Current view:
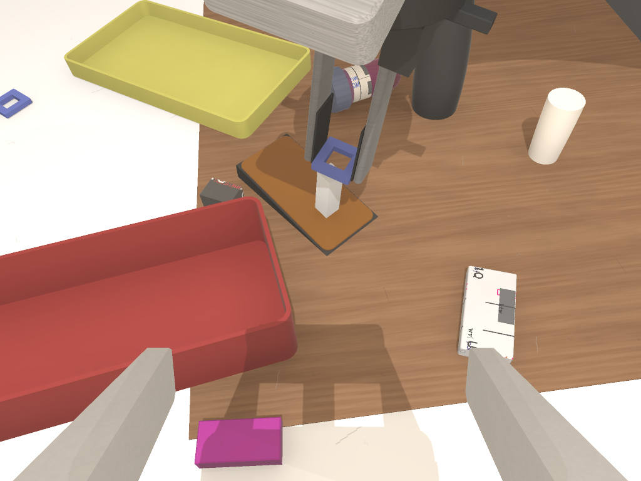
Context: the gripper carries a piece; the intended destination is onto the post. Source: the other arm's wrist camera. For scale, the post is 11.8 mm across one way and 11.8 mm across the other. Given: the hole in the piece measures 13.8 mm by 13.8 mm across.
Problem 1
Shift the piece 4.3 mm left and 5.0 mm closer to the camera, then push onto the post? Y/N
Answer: No. Swing the piece's tail end 2 deg farther from the camera, pivoting on its leading end. Twist it 21 deg clockwise, as seen from its tail end. Then make that move, and slide it straight on.
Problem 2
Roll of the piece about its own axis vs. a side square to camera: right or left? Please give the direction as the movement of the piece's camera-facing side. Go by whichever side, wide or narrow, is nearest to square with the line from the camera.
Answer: left
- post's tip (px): (330,172)
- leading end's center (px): (338,162)
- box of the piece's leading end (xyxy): [310, 140, 365, 185]
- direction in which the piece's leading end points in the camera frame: [-0.04, 0.47, 0.88]
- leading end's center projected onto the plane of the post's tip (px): (337,167)
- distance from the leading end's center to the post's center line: 6.6 mm
